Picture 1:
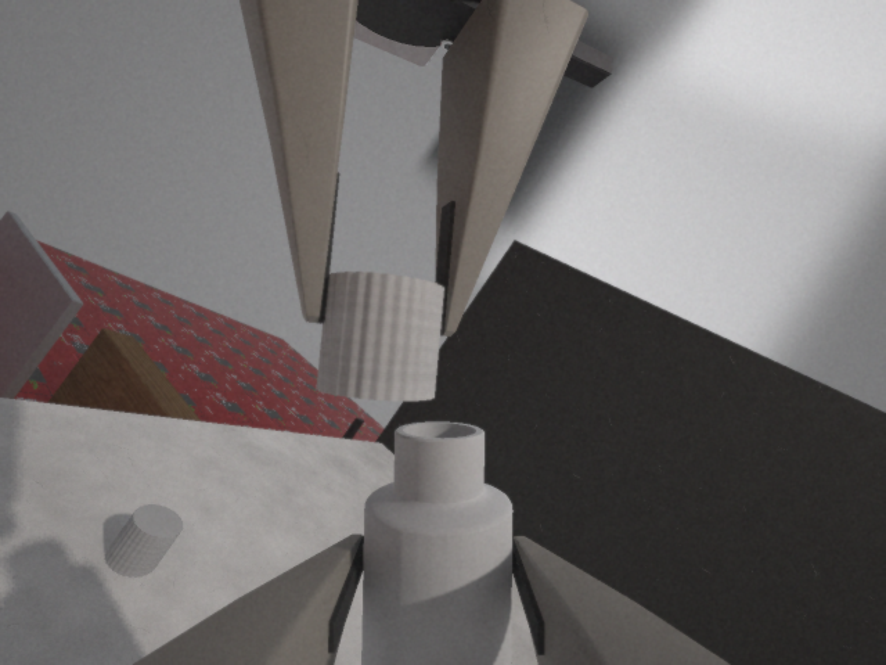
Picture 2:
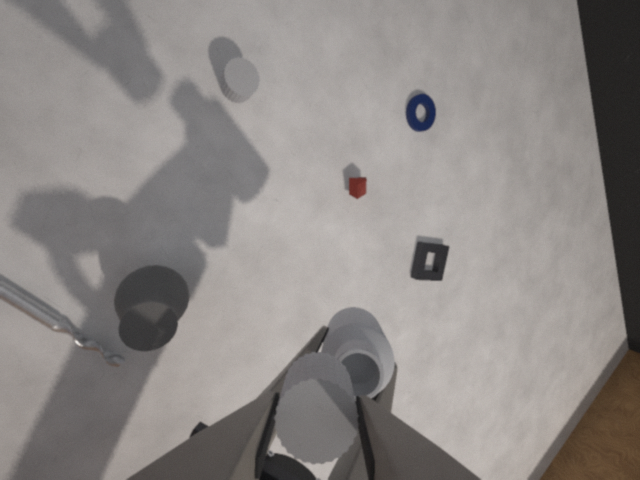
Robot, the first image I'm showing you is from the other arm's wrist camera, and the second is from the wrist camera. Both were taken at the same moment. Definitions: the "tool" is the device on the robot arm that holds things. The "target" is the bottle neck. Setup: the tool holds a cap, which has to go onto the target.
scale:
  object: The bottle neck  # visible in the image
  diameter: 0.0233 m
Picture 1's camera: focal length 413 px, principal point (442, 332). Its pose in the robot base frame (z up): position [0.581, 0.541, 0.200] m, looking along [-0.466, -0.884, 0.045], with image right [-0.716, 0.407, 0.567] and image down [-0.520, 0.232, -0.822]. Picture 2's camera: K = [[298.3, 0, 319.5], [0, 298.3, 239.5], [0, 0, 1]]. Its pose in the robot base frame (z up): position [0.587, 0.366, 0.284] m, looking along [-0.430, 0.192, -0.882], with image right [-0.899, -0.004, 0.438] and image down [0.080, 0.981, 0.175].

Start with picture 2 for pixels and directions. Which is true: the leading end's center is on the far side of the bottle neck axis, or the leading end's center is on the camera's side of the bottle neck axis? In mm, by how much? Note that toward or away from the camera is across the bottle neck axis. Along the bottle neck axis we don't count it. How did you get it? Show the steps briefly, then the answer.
Picture 2: leading end at (317, 385), bottle neck at (358, 374)
Picture 1: leading end at (376, 392), bottle neck at (439, 429)
Let g be the gap along the axis, d the offset away from picture 2's camera, and s the offset to the right in picture 2
s ≈ -17.5 mm
In picture 2 it looks 2.7 mm out along the axis: 0.35 g + 0.92 d + 0.16 s = 2.7
In picture 1 it looks 8.6 mm out along the axis: 0.98 g - 0.18 d + 0.08 s = 8.6
Solving: g = 10.6 mm, d = 2.0 mm
Answer: far side, 2.0 mm

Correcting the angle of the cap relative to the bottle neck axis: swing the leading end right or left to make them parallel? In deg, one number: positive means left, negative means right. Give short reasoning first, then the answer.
Leading end at (317, 385)
20 mm back along its center line: (316, 410)
If it were straight, that would be at (312, 409)
The difference has a component of 4.1 px right
At about 2.83 px/mm, that's 4.1 / 2.83 = 1.4 mm
Its tail end leans asin(1.4 / 20) = 4° that way, so its leading end points left
Answer: -4
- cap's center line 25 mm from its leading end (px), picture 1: (386, 289)
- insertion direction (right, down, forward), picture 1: [-0.01, 1.00, -0.03]
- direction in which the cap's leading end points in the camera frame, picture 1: [-0.09, 1.00, -0.04]
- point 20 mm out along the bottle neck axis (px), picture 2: (361, 394)
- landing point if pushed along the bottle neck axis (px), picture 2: (319, 375)
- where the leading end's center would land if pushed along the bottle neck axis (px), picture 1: (375, 436)
